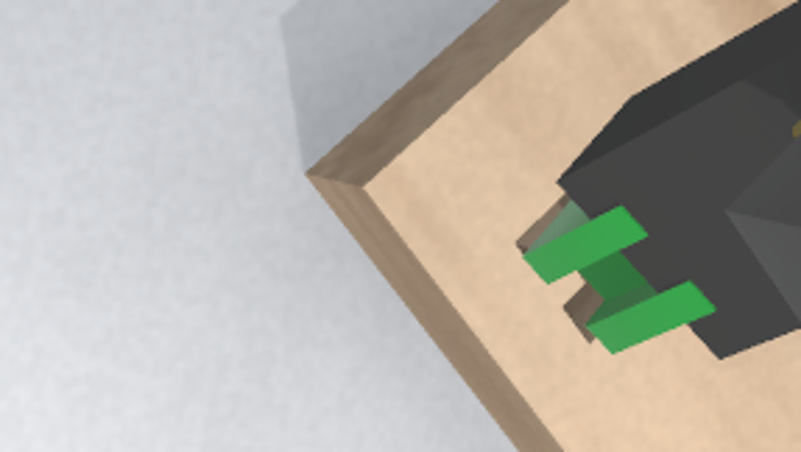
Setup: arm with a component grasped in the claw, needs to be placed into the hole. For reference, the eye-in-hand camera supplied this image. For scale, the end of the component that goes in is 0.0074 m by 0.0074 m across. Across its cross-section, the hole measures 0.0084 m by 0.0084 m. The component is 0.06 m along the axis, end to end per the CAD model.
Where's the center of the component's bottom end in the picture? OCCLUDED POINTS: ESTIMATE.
(601, 262)
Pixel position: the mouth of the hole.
(600, 247)
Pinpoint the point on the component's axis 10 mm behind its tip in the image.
(700, 214)
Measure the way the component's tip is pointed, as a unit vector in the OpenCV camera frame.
[-0.57, 0.36, 0.74]
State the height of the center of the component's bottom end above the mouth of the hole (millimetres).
12.0
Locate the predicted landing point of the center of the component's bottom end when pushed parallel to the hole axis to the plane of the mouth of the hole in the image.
(500, 237)
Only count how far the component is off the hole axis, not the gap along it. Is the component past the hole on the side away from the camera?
No
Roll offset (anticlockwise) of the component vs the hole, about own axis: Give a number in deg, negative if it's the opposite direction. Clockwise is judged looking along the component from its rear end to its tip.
0
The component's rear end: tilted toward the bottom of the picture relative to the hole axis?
no
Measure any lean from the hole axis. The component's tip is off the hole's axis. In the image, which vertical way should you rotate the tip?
Up
